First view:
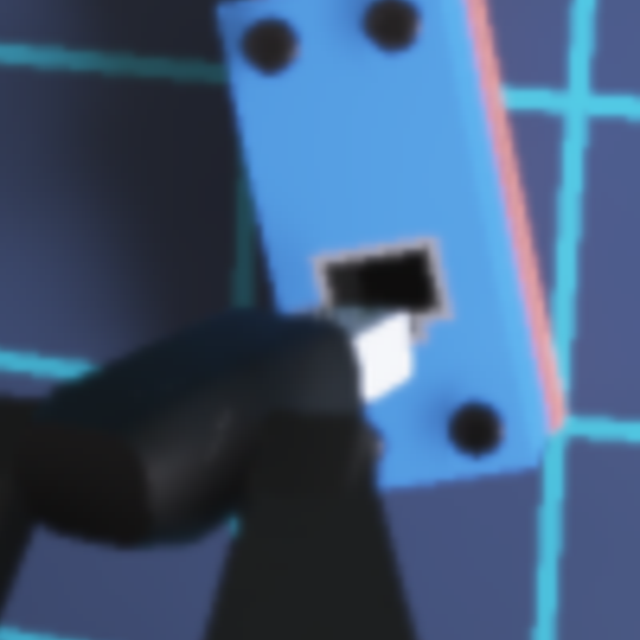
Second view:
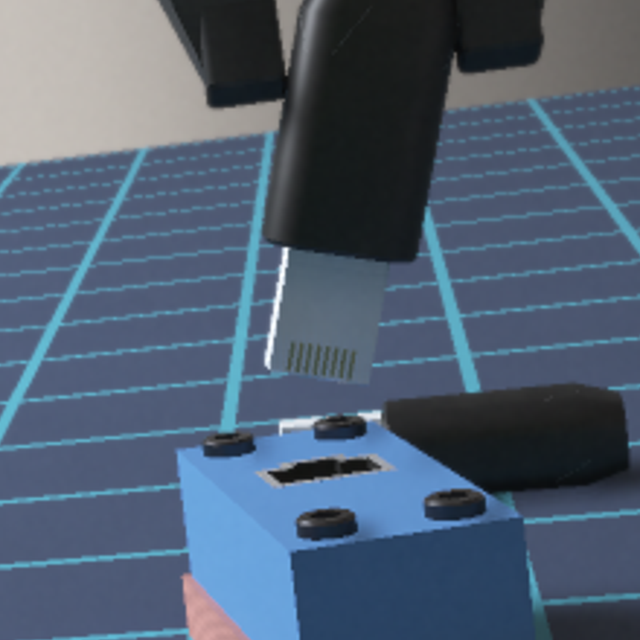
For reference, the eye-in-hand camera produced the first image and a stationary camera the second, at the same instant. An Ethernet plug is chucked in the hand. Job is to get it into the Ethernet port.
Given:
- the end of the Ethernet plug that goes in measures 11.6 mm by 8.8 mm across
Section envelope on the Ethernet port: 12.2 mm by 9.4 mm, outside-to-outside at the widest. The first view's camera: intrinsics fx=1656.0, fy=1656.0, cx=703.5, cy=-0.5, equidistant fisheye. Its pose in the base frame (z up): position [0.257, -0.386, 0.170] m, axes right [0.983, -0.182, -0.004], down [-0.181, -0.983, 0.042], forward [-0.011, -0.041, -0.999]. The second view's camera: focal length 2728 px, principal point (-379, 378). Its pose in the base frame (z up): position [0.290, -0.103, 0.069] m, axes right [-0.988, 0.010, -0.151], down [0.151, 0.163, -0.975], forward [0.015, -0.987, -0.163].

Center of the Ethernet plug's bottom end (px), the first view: (358, 338)
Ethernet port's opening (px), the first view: (381, 287)
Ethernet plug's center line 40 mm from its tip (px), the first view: (140, 455)
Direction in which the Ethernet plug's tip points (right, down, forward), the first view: [0.27, -0.07, 0.96]
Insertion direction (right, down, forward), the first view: [0.00, -0.04, 1.00]
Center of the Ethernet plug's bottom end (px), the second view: (315, 374)
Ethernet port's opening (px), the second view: (324, 470)
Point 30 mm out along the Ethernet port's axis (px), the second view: (296, 220)
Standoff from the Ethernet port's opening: 11.0 mm
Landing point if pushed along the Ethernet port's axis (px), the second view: (326, 464)
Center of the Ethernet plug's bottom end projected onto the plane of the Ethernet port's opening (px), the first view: (379, 314)
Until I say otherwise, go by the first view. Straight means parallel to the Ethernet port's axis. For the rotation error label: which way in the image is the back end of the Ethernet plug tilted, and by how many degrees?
Left, 16°
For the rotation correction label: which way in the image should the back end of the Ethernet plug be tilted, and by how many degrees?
Right, 16°
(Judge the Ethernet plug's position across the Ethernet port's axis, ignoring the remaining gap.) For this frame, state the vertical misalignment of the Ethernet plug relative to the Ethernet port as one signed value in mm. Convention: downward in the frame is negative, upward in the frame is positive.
-3.1 mm
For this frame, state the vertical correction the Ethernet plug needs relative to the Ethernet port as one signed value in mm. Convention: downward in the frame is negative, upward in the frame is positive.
+3.1 mm
